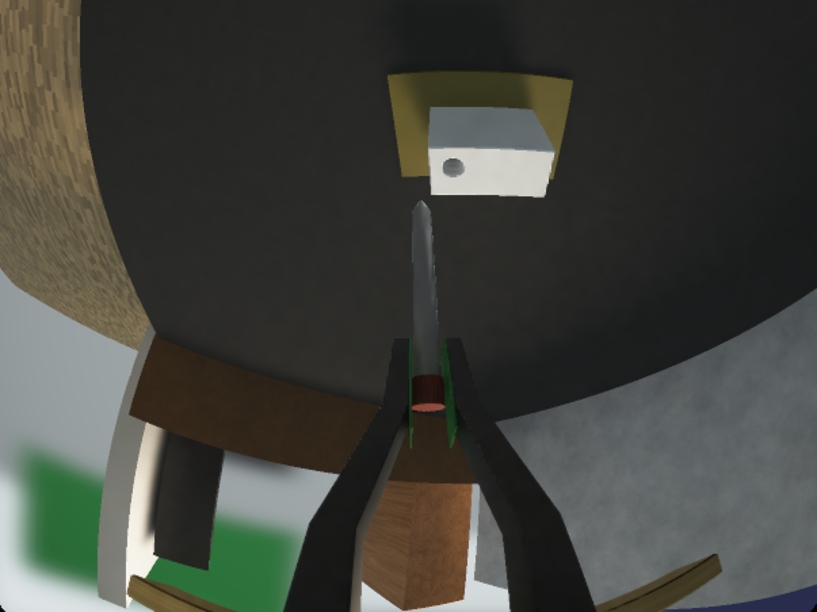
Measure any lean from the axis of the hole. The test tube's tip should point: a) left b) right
b
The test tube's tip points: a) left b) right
a
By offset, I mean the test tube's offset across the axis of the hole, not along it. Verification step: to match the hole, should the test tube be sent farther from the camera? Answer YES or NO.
NO
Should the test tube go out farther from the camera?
No
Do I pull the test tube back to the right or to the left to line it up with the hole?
right
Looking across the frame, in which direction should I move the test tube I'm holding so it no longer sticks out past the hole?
To the right.
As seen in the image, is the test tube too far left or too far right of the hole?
Too far left
